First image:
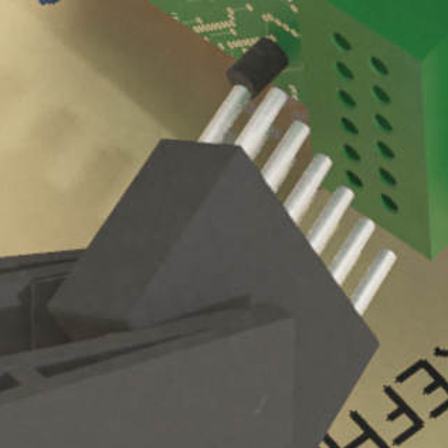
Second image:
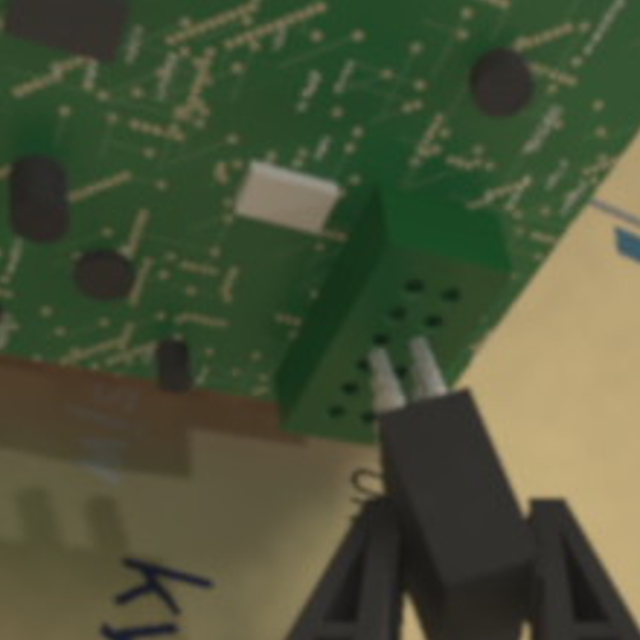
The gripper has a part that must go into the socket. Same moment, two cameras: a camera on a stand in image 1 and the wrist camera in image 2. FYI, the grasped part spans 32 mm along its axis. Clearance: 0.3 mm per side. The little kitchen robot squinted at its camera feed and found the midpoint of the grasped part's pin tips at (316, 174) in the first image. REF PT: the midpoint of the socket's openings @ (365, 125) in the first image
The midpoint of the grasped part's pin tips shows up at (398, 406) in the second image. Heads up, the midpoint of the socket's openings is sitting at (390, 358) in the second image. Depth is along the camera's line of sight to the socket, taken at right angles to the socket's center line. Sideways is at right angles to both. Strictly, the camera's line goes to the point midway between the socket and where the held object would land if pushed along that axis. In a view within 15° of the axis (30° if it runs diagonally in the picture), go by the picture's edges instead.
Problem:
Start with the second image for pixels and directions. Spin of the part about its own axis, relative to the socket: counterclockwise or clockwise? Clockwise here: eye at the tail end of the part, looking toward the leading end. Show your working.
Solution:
Across its leading end, its midline runs from (372, 413) to (424, 398)
Matched to the socket, that would run from (374, 406) to (421, 406)
So it's rolled about 27° counterclockwise
=> Counterclockwise
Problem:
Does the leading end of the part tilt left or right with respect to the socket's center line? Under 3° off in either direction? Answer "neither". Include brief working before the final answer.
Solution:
Leading end at (398, 406)
30 mm back along its center line: (479, 608)
If it were straight, that would be at (435, 608)
The difference has a component of 44.1 px right
At about 8.45 px/mm, that's 44.1 / 8.45 = 5.2 mm
Its tail end leans asin(5.2 / 30) = 10° that way, so its leading end points left
=> Left
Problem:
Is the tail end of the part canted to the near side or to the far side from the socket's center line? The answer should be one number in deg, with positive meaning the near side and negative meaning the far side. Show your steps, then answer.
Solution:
If it were straight, the part would be seen about 52° from end-on
It's seen about 59° from end-on
Its tail end leans 59 - 52 = 7° to the far side, so its leading end points to the near side
=> -7
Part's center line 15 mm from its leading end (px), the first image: (247, 282)
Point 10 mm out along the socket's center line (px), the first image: (304, 186)
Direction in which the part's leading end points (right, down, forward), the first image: [0.46, -0.72, 0.52]
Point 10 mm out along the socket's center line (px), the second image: (401, 418)
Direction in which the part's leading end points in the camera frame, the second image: [-0.34, -0.86, 0.37]
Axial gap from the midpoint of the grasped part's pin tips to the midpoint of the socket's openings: 8.0 mm
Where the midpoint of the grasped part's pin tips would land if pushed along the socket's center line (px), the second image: (389, 358)
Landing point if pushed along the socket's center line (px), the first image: (365, 125)
